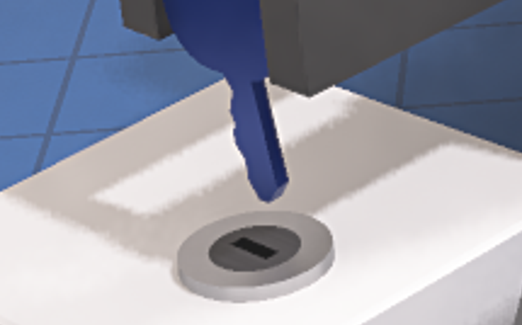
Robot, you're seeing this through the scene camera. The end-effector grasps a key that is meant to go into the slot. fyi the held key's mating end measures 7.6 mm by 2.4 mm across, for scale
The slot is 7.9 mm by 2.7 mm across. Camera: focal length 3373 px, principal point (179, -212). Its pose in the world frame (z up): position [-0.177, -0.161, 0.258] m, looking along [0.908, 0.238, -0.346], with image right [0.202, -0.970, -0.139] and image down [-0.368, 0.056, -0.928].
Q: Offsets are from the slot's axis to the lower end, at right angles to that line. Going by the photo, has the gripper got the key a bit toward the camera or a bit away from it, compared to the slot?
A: A bit away from the camera, 2.5 mm.
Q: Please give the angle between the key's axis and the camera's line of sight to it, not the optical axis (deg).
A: 63.4
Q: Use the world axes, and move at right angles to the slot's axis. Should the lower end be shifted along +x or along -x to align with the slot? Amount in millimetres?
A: 3.3 mm -x
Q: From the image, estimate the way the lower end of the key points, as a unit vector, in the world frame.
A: [0.01, -0.09, -1.00]
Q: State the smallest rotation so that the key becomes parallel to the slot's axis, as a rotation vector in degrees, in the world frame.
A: [5, 1, 0]
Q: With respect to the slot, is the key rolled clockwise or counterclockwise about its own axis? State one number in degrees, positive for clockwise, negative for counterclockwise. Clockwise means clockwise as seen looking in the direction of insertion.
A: 0.0
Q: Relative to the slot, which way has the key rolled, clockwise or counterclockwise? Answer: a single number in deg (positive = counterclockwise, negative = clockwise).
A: 0.0
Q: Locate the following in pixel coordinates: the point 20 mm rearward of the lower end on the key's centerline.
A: (240, 75)
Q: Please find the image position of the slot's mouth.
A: (254, 248)
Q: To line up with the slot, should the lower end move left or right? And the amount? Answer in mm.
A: 3.3 mm left
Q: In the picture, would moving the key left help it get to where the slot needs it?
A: Yes
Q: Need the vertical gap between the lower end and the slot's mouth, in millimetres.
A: 6.4
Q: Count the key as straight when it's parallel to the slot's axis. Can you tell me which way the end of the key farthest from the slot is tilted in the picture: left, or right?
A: Left
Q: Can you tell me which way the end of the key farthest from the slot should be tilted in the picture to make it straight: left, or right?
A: Right
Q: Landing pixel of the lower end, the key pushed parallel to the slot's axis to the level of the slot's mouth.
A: (276, 236)
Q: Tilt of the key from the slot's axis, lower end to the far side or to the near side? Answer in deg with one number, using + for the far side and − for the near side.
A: -0.6
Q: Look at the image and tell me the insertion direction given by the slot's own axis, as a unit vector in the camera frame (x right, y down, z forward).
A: [0.14, 0.93, 0.35]
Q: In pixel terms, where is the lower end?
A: (270, 197)
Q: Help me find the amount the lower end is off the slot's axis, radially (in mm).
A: 4.2
